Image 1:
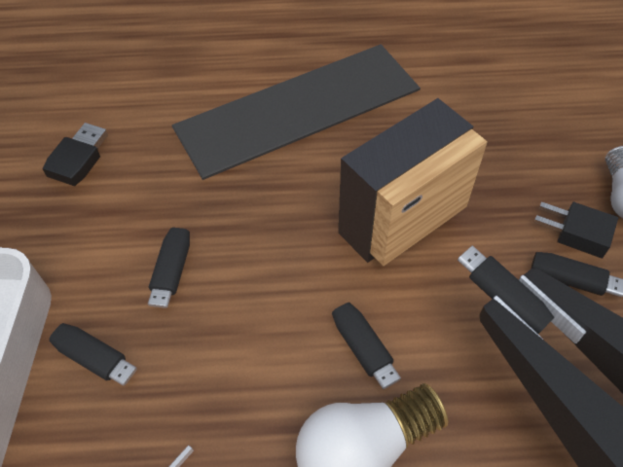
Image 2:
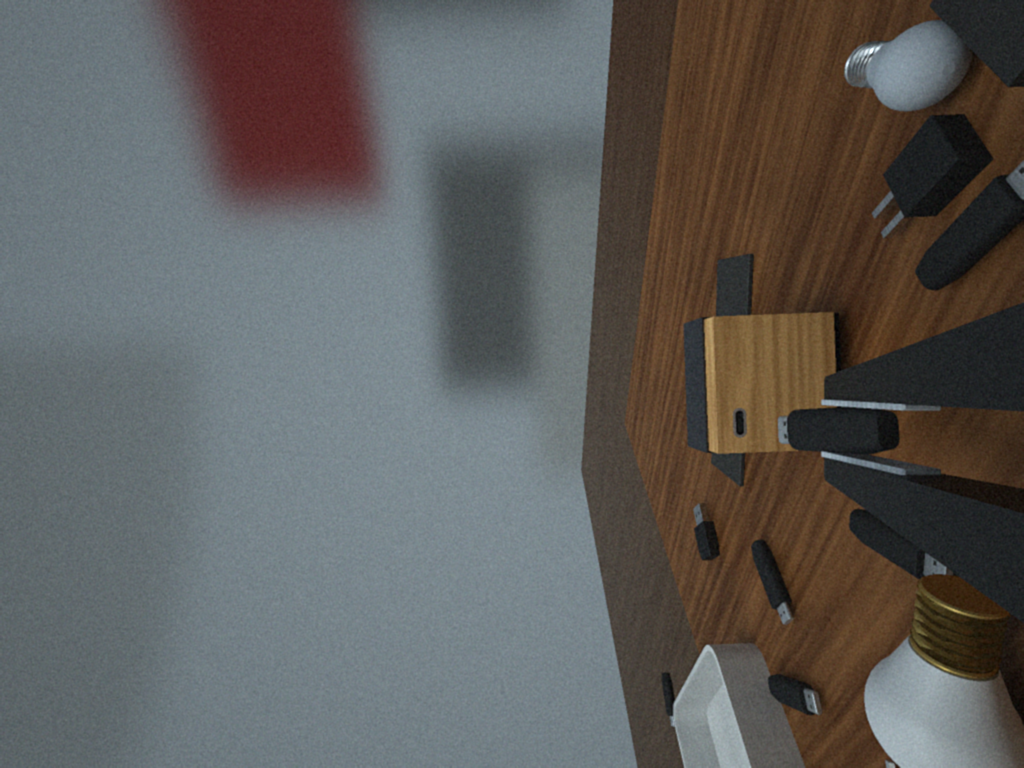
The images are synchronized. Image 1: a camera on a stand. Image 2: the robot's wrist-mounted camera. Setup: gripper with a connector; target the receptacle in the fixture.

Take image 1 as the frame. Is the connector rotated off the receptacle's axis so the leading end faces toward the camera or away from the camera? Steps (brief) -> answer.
Leading end at (464, 252)
30 mm back along its center line: (530, 312)
If it were straight, that would be at (529, 312)
The difference has a component of 2.1 px away from the camera
At about 0.46 px/mm, that's 2.1 / 0.46 = 4.6 mm
Its rear end leans asin(4.6 / 30) = 9° that way, so its leading end points toward the camera
=> Toward
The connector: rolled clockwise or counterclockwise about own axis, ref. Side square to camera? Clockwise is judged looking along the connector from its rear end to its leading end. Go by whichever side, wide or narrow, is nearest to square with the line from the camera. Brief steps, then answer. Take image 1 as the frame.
Across its leading end, its midline runs from (457, 259) to (472, 246)
Square to the camera, that would run from (456, 260) to (472, 244)
So it's rolled about 33° clockwise
=> Clockwise
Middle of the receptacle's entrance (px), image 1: (412, 203)
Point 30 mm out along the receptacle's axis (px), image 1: (470, 257)
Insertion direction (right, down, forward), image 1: [-0.62, -0.65, 0.44]
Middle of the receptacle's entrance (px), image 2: (739, 422)
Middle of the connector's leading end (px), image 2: (781, 429)
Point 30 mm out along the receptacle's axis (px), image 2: (786, 430)
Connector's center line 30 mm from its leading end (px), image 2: (864, 430)
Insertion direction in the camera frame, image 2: [0.00, 0.00, 1.00]
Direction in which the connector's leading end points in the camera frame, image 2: [-0.12, 0.09, 0.99]
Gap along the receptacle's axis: 27.3 mm
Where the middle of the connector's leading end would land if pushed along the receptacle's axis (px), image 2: (739, 422)
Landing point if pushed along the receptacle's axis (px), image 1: (412, 203)
